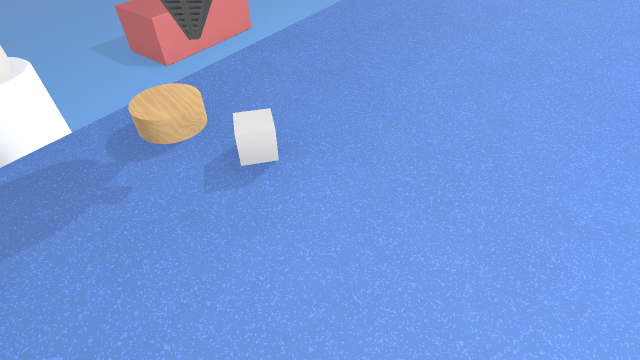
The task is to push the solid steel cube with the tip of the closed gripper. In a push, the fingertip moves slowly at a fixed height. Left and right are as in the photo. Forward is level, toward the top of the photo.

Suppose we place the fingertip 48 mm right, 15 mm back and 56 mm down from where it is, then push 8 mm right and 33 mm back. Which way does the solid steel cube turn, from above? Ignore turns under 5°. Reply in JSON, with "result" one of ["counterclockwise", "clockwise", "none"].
{"result": "clockwise"}
